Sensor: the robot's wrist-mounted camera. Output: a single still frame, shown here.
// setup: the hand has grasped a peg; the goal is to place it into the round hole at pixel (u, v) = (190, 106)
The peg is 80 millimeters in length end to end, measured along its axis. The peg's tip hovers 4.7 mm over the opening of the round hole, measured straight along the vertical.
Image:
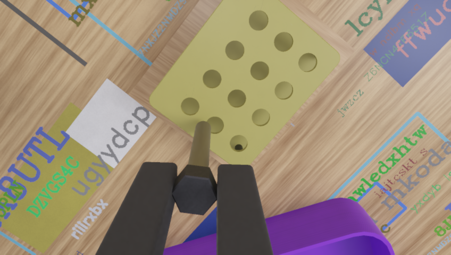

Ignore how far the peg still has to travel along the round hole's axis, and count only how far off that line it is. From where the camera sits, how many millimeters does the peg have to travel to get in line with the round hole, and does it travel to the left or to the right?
9.3 mm, to the left
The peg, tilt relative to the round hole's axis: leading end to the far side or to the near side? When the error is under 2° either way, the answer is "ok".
ok
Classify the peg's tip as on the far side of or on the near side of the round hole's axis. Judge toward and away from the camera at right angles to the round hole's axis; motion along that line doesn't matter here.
far side
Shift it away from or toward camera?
Toward
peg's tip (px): (203, 128)
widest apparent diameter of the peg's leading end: 16 px
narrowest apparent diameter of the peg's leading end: 15 px
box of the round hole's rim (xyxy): [180, 97, 199, 115]
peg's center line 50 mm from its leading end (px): (198, 162)
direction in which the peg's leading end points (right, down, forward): [-0.02, -0.28, 0.96]
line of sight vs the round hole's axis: 13.8°
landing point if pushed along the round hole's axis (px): (203, 126)
